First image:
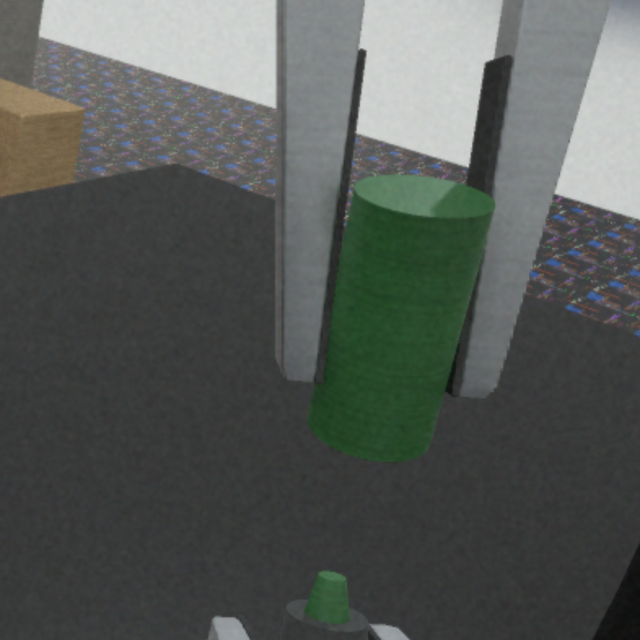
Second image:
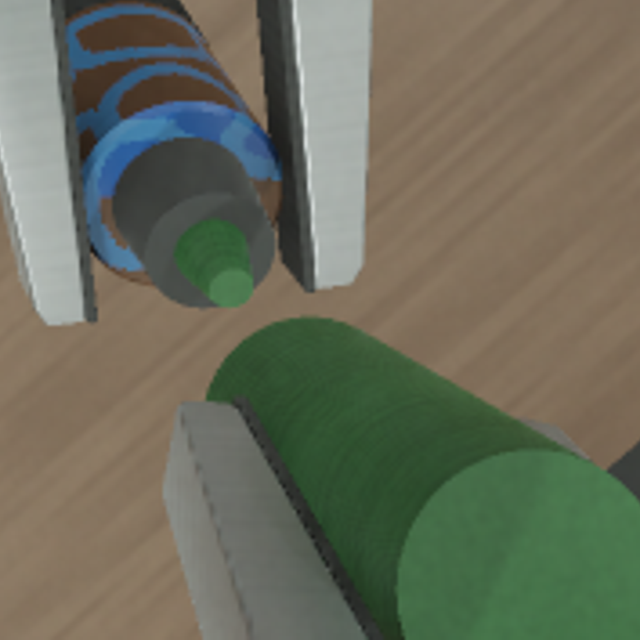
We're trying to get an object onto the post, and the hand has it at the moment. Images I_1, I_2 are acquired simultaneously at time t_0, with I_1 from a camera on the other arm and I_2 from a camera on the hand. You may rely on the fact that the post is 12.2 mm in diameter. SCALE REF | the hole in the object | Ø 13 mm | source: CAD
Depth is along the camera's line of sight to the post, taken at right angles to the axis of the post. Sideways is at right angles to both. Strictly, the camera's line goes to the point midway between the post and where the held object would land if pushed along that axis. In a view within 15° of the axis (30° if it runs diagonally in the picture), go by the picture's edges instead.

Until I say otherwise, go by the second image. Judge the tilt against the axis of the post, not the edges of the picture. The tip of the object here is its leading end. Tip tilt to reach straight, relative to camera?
17° toward the camera.
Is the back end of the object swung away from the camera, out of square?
No
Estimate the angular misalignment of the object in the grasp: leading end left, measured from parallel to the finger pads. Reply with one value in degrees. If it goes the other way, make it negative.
0
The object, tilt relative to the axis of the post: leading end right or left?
left
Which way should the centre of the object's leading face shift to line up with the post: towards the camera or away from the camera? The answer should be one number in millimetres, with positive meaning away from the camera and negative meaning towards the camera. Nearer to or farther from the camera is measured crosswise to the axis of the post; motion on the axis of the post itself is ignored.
3
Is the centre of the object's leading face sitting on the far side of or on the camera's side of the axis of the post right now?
camera's side
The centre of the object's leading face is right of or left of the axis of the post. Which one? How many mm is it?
0 mm
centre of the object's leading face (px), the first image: (367, 430)
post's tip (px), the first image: (332, 576)
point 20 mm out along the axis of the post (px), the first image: (350, 438)
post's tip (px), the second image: (231, 288)
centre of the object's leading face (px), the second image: (307, 425)
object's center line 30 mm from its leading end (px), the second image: (502, 567)
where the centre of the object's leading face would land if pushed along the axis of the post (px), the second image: (217, 264)
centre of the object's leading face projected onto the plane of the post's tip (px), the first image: (347, 583)
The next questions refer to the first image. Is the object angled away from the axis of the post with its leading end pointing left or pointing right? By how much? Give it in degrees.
left, 5°
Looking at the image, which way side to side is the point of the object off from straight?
Left
